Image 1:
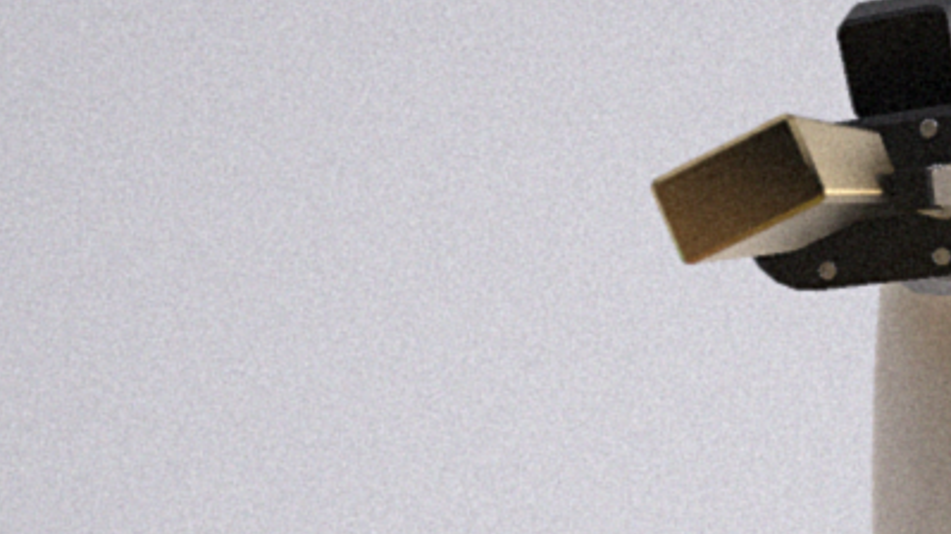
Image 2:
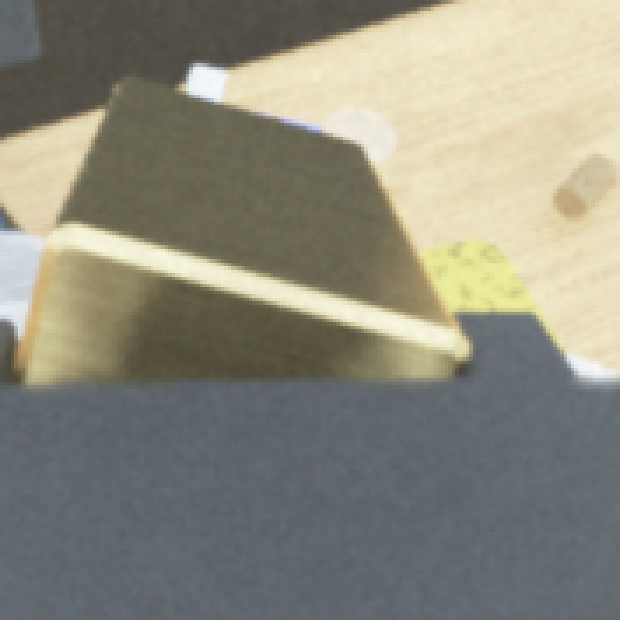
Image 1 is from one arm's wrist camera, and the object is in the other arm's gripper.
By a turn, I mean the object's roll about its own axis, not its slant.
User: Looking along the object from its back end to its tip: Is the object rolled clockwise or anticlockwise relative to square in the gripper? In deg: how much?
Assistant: Clockwise, 17°
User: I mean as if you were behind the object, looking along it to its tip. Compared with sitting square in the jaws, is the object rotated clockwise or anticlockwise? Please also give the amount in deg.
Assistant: Clockwise, 17°
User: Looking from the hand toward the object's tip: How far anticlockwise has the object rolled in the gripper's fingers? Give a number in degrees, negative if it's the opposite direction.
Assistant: -17
